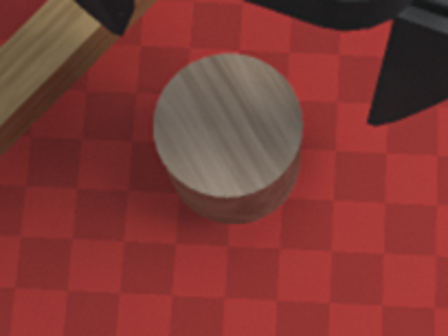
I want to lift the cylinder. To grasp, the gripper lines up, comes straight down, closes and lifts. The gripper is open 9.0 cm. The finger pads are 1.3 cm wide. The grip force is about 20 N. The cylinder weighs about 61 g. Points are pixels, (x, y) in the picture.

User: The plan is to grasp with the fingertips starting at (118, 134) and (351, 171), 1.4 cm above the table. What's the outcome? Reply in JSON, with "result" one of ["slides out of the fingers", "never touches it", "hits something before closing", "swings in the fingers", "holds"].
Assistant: {"result": "holds"}
